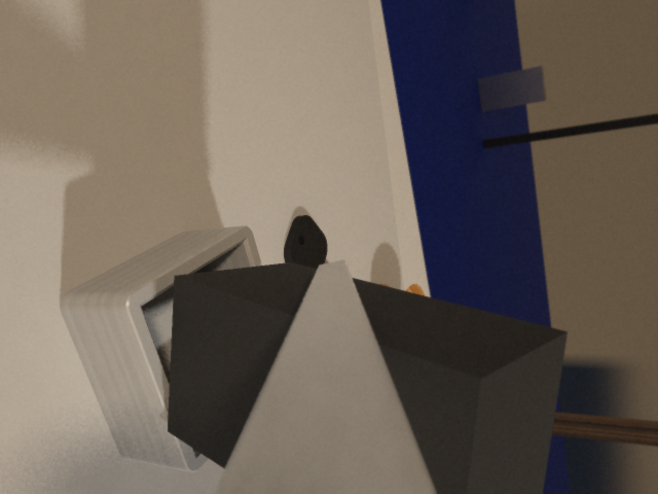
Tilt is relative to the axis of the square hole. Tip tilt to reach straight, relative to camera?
8° toward the camera.
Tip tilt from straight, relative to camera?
8° away from the camera.
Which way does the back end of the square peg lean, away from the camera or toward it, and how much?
Toward the camera, 8 degrees.
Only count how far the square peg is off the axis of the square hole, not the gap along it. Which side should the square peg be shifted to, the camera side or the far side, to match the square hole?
The far side, 4 mm.
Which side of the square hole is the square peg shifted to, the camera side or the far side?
The camera side, 4 mm.
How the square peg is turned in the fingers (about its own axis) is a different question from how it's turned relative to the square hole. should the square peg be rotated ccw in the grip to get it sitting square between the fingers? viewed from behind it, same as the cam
yes
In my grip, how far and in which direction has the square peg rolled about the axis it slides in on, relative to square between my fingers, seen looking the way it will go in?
19° clockwise
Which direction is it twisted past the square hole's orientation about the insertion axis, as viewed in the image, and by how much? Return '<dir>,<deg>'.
clockwise,18
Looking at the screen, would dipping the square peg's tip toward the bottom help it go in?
Yes
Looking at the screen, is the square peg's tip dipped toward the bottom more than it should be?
No
